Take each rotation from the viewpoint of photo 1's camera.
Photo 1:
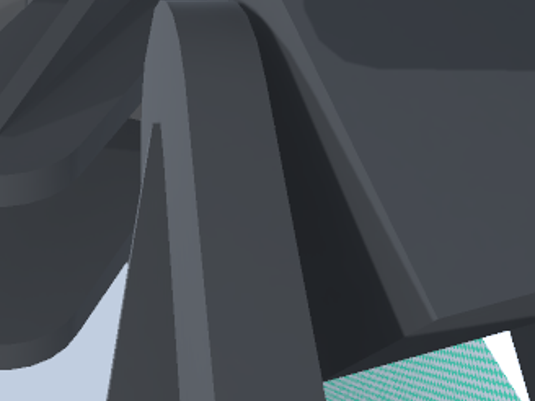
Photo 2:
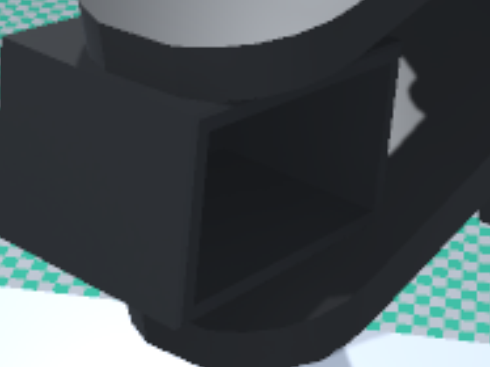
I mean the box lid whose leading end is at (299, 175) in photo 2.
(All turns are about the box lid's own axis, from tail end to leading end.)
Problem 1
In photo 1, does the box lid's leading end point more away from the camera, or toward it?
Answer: away

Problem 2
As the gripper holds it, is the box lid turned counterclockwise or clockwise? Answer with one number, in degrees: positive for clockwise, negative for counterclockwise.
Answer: -15

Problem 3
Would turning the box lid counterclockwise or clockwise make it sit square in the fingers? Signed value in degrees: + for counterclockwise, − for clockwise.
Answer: -15
